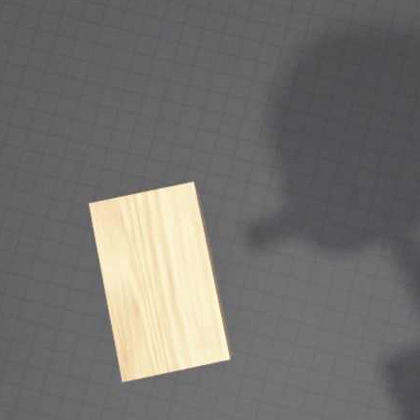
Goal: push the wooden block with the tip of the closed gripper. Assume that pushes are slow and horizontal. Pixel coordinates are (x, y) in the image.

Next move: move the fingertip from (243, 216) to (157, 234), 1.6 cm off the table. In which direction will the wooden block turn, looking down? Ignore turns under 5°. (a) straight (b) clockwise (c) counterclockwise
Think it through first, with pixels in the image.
In the image, it goes mostly left.
The center of mass is at (163, 282).
The push's line passes above the center of mass.
Pushing left, above the center of mass, turns it counterclockwise.
Answer: c
